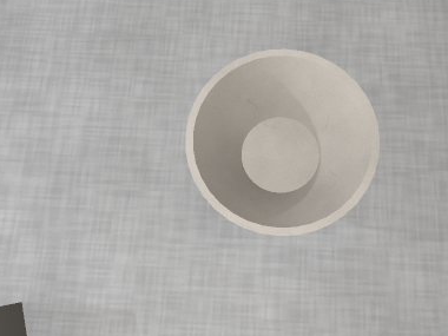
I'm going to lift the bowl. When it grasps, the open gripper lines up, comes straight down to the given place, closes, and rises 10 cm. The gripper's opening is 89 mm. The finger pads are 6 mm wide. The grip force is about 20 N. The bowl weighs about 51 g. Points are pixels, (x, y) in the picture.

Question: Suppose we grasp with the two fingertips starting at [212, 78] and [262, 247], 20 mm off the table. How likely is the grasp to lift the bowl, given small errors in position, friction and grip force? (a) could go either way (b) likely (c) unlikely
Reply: a
